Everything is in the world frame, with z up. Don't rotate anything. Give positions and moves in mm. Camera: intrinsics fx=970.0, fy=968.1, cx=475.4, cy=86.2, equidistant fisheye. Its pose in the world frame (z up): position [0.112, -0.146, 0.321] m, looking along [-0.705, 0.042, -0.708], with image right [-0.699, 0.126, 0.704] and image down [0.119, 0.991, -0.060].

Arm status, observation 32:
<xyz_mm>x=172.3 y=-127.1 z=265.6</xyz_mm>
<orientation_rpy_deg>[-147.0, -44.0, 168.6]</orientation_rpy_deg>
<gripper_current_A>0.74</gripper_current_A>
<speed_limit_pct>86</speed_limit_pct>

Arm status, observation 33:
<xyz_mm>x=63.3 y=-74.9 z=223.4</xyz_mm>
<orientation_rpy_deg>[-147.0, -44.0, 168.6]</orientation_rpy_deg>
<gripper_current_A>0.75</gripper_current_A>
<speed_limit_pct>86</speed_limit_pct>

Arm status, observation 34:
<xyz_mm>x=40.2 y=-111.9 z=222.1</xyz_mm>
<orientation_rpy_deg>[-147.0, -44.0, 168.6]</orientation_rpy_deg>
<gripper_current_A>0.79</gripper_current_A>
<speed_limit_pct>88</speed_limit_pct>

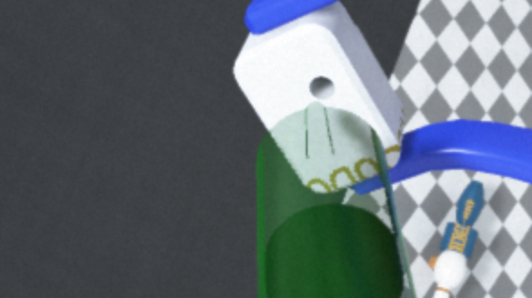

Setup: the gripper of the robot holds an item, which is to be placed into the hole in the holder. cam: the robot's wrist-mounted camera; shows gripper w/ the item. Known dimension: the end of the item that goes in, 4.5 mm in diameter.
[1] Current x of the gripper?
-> 40.2 mm
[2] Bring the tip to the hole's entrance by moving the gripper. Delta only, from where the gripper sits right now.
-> x=-5.8 y=-3.5 z=-5.2
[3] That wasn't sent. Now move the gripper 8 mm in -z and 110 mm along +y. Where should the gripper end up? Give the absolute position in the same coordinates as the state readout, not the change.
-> x=40.2 y=-1.9 z=214.1
